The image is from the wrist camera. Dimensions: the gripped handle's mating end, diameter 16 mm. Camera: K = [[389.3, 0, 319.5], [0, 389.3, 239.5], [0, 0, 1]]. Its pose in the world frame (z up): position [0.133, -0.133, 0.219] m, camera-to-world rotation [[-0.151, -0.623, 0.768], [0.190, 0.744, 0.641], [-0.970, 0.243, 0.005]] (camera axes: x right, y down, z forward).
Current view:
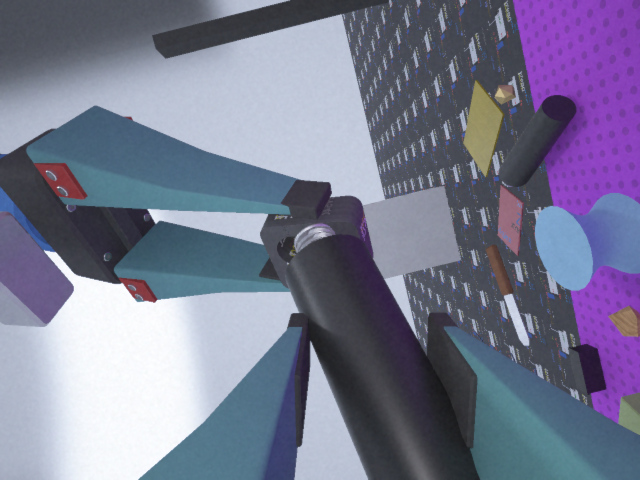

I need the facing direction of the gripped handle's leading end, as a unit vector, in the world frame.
[0.97, -0.17, 0.17]
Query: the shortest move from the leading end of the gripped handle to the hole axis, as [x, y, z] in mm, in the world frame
[3.5, 11.3, 9.8]
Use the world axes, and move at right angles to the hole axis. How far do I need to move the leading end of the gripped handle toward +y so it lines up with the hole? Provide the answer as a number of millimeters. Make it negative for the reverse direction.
11
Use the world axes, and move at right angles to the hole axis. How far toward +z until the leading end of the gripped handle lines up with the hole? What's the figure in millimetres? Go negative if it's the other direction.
10
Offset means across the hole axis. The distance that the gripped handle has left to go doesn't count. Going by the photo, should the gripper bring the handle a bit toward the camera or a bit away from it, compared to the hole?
A bit away from the camera, 15 mm.
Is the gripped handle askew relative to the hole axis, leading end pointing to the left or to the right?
left
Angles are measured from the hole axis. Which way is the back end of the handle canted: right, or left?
It's canted right.
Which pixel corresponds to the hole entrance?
[296, 252]
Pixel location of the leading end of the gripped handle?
[313, 238]
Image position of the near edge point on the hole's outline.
[300, 237]
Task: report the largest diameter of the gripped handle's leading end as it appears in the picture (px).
39 px
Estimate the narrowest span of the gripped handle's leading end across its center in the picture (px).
25 px
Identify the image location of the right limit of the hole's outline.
[316, 258]
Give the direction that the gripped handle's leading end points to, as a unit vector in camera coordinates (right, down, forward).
[-0.34, -0.69, 0.64]
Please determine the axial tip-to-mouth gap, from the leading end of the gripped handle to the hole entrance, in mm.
5 mm
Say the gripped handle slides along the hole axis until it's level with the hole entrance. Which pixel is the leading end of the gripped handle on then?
[316, 230]
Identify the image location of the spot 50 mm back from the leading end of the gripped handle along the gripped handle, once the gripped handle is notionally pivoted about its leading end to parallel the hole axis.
[278, 357]
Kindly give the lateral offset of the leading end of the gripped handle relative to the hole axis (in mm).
15 mm
